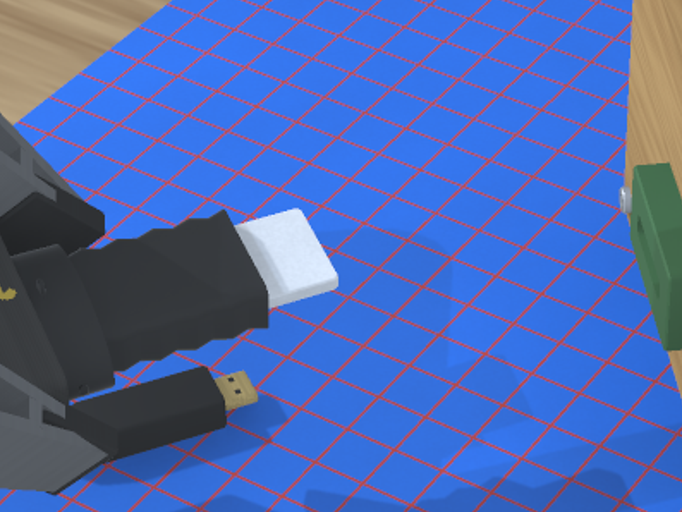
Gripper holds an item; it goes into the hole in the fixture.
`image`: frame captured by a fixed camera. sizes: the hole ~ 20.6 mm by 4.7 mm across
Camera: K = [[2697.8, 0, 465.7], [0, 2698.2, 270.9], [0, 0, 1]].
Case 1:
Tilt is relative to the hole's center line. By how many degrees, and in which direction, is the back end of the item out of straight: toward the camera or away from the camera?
13°, toward the camera

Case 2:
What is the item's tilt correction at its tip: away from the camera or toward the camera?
The tip needs 13° toward the camera.

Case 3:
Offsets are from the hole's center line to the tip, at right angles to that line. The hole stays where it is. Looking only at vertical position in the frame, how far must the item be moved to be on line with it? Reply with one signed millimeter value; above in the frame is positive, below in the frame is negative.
-7.1 mm

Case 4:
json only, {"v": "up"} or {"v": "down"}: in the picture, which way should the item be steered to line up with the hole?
{"v": "down"}

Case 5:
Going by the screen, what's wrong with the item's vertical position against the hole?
It's high

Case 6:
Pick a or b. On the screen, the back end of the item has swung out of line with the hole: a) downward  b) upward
a

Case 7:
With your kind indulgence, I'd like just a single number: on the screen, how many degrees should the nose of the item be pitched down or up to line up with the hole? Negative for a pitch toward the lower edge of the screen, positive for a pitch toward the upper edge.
-11°

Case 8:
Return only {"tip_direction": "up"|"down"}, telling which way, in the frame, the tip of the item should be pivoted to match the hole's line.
{"tip_direction": "down"}
